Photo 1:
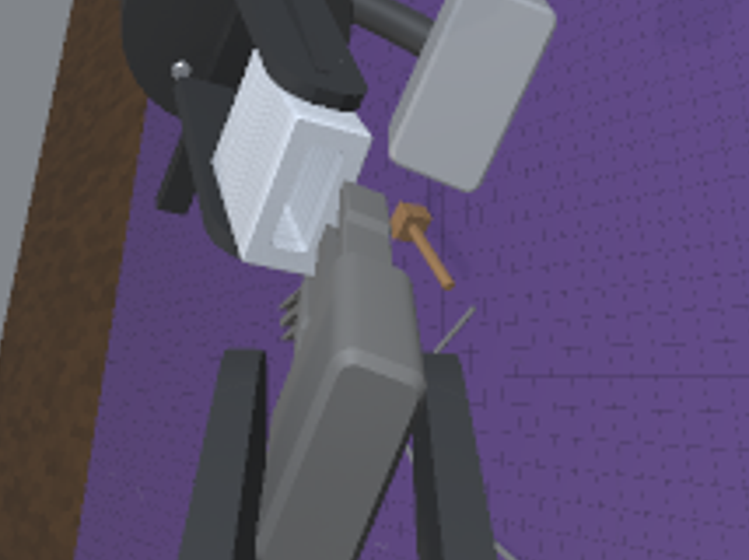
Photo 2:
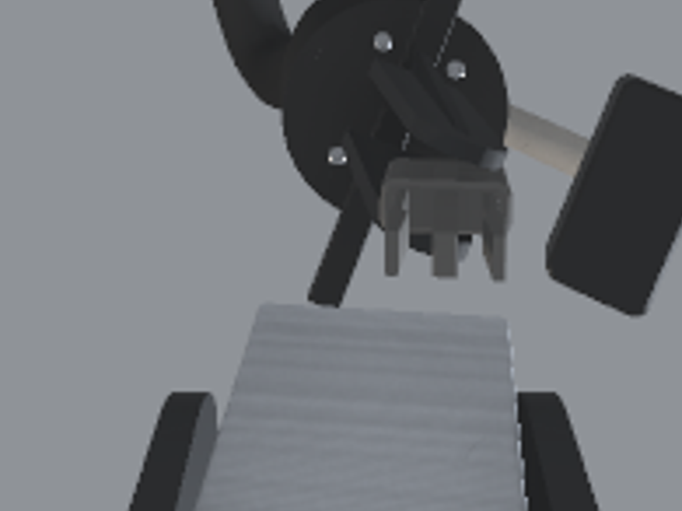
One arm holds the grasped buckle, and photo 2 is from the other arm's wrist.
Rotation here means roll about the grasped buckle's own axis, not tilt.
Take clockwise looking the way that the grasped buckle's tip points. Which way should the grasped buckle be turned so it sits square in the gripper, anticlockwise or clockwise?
Anticlockwise

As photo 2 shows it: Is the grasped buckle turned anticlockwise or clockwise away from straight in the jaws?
Anticlockwise

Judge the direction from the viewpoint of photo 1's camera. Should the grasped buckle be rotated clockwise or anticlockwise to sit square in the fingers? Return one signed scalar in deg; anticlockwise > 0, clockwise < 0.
20

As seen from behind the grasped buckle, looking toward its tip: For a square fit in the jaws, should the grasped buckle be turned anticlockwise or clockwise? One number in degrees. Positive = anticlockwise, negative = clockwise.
20
